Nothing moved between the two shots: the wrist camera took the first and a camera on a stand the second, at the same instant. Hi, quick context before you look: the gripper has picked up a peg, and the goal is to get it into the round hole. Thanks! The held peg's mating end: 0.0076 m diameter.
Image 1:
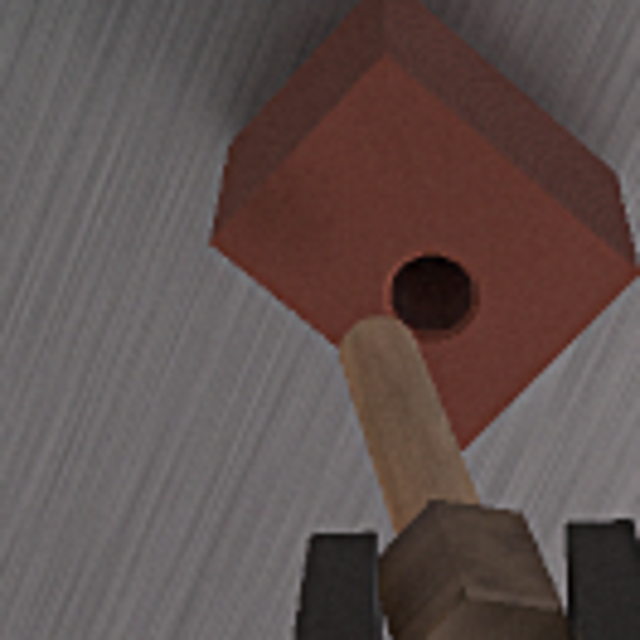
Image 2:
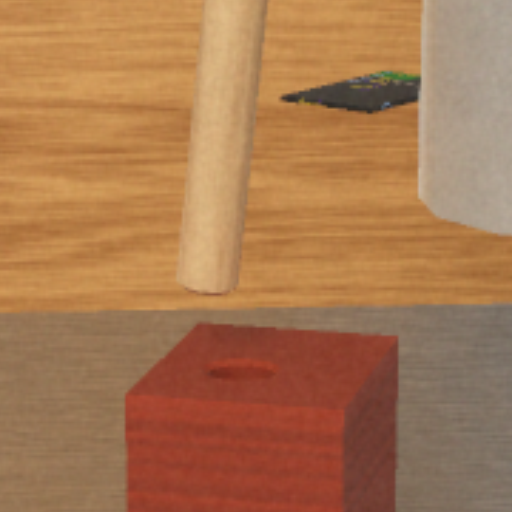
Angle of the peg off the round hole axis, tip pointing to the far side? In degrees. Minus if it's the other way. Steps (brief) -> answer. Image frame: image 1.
Tip at (377, 350)
50 mm back along its center line: (459, 577)
If it were straight, that would be at (372, 600)
The difference has a component of 20.1 px to the near side
At about 11.25 px/mm, that's 20.1 / 11.25 = 1.8 mm
Its back end leans asin(1.8 / 50) = 2° that way, so its tip points to the far side
Final answer: 2

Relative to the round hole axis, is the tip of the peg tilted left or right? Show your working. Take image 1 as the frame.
Tip at (377, 350)
50 mm back along its center line: (459, 577)
If it were straight, that would be at (372, 600)
The difference has a component of 87.1 px right
At about 12.7 px/mm, that's 87.1 / 12.7 = 6.9 mm
Its back end leans asin(6.9 / 50) = 8° that way, so its tip points left
Final answer: Left

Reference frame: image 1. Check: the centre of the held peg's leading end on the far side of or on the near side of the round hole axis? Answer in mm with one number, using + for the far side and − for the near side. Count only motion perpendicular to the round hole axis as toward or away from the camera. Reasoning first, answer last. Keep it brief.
Image 1: tip at (377, 350), round hole at (431, 296)
Image 2: tip at (206, 286), round hole at (240, 369)
Let g be the gap along the axis, d the offset away from image 1's camera, and s the offset to the right in image 1
s ≈ -5.4 mm
In image 1 it looks 5.1 mm out along the axis: 0.38 g + 0.93 d + 0.03 s = 5.1
In image 2 it looks 10.1 mm out along the axis: 0.96 g - 0.13 d - 0.24 s = 10.1
Solving: g = 9.4 mm, d = 1.8 mm
Final answer: 1.8

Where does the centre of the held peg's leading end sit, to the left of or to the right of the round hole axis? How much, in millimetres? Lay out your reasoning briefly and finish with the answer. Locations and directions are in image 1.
Tip at (377, 350), round hole at (431, 296)
Gap along the axis ≈ 9.4 mm
Pushed straight in, it lands at (378, 313)
Its miss has a component of 53.7 px left
Scale that way ≈ 9.95 px/mm
Offset = 53.7 / 9.95 = 5.4 mm
Final answer: Left, 5.4 mm
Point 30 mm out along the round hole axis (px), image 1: (435, 422)
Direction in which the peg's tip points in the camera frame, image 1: [-0.12, -0.32, 0.94]
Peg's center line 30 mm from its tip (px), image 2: (230, 48)
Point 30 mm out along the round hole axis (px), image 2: (241, 125)
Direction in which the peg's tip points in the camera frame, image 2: [-0.12, 0.91, 0.40]
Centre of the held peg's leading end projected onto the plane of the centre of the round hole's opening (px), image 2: (206, 360)

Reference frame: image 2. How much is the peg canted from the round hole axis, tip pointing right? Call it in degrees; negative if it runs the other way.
-6

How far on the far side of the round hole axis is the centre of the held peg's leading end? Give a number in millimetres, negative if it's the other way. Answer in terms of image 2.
3.9

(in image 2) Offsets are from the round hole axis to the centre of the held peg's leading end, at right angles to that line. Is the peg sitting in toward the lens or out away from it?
out
